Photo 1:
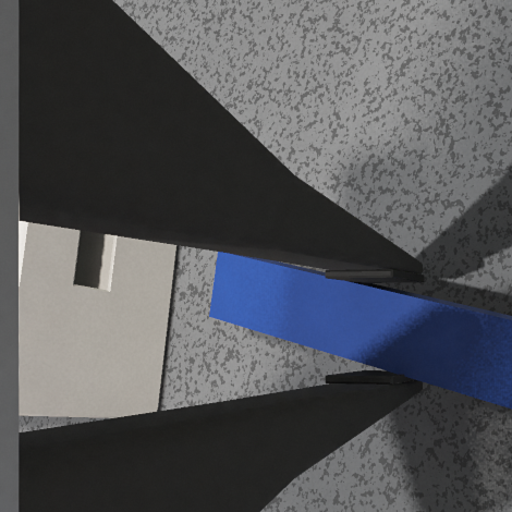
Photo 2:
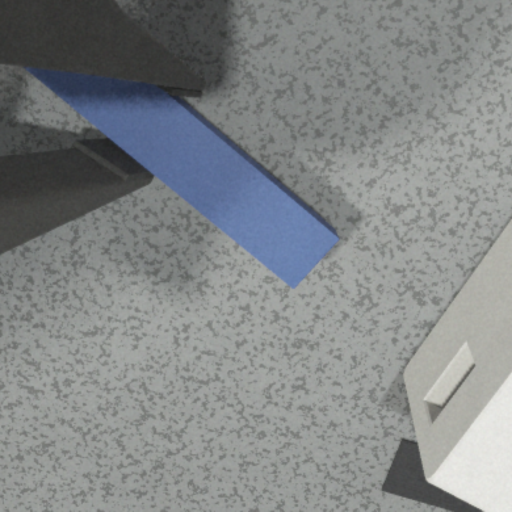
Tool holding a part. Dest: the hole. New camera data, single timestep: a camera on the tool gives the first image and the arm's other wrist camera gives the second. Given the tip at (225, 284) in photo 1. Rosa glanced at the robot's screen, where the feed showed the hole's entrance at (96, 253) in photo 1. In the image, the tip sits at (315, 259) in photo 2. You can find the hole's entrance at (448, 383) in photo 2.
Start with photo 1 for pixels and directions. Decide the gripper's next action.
Swing the part's back end 11° up in the image and 3° away from the camera, pivoting on its tip. Roll it 7° clockwise, as seen from its back end. Move the part 9 mm up in the image and 7 mm toward the camera. Then push it straight in.

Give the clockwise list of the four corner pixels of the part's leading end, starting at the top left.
(217, 250), (242, 253), (233, 316), (208, 316)

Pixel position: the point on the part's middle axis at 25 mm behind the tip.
(299, 304)

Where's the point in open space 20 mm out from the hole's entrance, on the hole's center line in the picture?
(146, 250)

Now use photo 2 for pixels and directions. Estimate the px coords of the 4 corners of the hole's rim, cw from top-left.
(465, 343), (474, 365), (430, 424), (424, 399)

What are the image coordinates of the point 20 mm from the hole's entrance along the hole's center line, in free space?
(371, 341)

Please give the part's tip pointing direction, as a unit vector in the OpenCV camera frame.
[0.75, 0.65, 0.14]

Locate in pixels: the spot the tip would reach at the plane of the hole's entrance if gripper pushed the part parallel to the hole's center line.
(458, 337)

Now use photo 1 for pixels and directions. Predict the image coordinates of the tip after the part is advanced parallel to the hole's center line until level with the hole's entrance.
(124, 288)

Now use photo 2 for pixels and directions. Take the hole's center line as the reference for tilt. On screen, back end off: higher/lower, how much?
Higher, 10°

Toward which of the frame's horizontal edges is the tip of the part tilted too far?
Toward the bottom edge
